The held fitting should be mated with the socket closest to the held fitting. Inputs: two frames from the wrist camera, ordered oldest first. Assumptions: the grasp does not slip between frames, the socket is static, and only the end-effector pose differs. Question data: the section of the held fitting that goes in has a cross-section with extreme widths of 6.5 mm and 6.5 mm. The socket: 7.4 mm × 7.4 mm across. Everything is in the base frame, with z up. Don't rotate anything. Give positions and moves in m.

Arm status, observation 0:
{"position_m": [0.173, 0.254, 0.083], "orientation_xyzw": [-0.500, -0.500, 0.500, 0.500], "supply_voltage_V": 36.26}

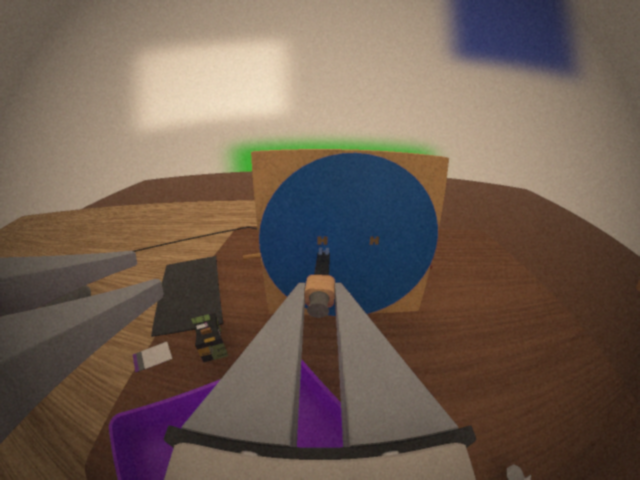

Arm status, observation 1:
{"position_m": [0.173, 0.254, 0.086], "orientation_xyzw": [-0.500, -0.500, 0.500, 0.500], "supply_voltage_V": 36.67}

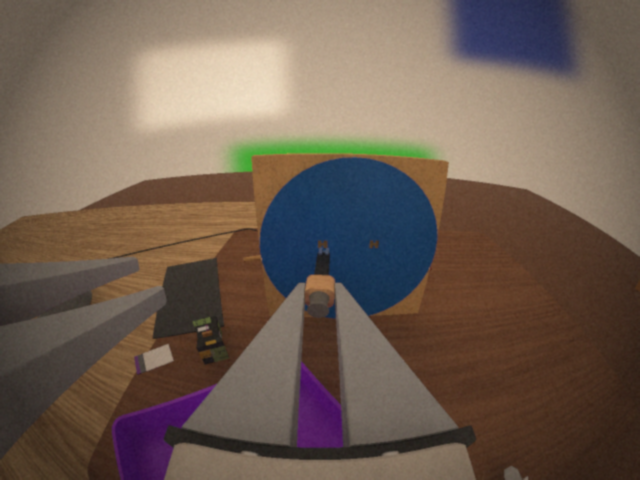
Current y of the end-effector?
0.254
